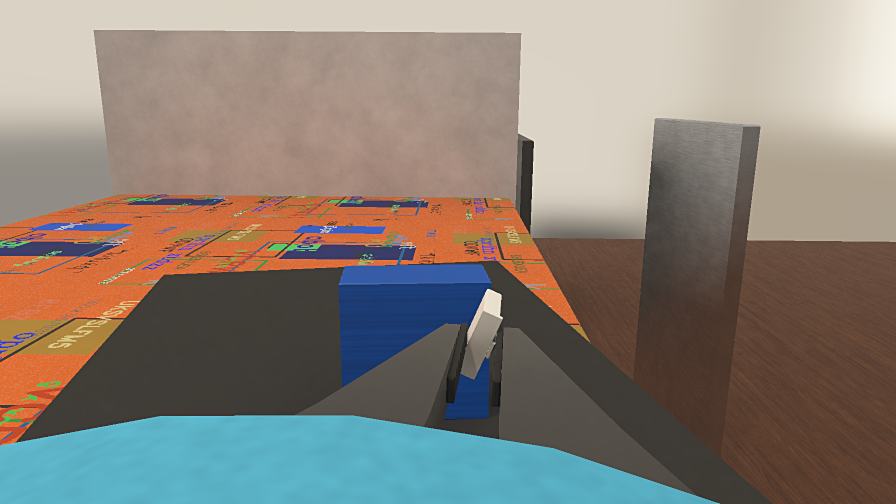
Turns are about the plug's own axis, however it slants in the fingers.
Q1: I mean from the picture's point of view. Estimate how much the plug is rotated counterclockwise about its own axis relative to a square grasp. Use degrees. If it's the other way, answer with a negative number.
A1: -21
